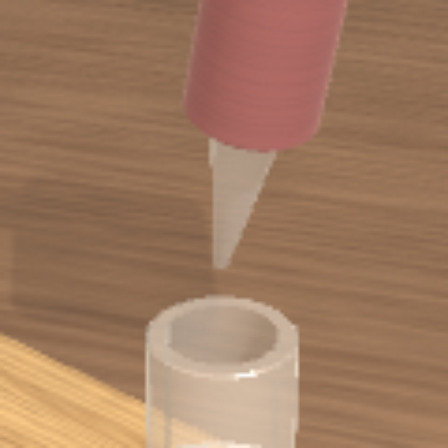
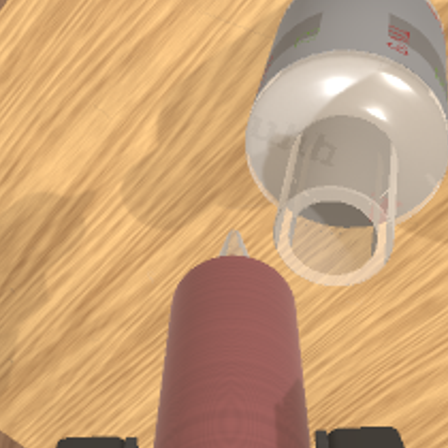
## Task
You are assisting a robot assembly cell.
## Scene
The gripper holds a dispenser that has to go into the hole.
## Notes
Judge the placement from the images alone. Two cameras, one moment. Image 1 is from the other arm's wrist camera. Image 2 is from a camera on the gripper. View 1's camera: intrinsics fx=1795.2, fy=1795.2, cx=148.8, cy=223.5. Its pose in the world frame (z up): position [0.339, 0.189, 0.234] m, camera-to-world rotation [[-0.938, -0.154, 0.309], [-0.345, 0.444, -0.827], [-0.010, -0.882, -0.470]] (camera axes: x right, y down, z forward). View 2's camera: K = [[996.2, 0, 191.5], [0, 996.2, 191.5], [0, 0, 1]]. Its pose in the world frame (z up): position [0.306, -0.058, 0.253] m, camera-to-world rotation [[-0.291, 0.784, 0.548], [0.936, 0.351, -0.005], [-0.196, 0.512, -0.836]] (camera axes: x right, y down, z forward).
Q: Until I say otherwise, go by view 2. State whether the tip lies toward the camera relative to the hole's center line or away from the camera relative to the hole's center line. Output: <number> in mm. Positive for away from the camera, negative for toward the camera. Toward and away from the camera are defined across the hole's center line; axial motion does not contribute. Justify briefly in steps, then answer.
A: View 2: tip at [234, 234], hole at [332, 238]
View 1: tip at [219, 264], hole at [222, 334]
Let g be the gap along the axis, d the offset away from view 2's camera, and s the offset to the right in view 2
s ≈ -18.6 mm
In view 2 it looks 2.0 mm out along the axis: 0.56 g + 0.83 d + 0.07 s = 2.0
In view 1 it looks 11.1 mm out along the axis: 0.85 g + 0.07 d - 0.52 s = 11.1
Solving: g = 1.4 mm, d = 3.0 mm
So: +3.0

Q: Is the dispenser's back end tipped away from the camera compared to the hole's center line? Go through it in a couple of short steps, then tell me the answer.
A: If it were straight, the dispenser would be seen about 35° from end-on
It's seen about 25° from end-on
Its back end leans 35 - 25 = 10° toward the camera, so its tip points away from the camera
So: No

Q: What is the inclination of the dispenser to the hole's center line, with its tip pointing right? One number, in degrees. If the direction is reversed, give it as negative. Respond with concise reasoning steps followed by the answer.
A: Tip at [234, 234]
50 mm back along its center line: [232, 379]
If it were straight, that would be at [181, 415]
The difference has a component of 43.8 px right
At about 6.68 px/mm, that's 43.8 / 6.68 = 6.6 mm
Its back end leans asin(6.6 / 50) = 8° that way, so its tip points left
So: -8

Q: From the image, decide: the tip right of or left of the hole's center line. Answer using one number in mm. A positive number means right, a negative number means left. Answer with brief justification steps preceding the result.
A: Tip at [234, 234], hole at [332, 238]
Gap along the axis ≈ 1.4 mm
Pushed straight in, it lands at [235, 231]
Its miss has a component of 96.7 px left
Scale that way ≈ 5.2 px/mm
Offset = 96.7 / 5.2 = 18.6 mm
So: -18.6
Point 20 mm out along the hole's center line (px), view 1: [223, 216]
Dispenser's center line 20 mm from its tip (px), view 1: [240, 162]
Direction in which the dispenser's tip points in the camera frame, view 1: [-0.13, 0.79, 0.60]
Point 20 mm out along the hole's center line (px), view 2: [323, 301]
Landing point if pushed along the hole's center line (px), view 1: [219, 272]
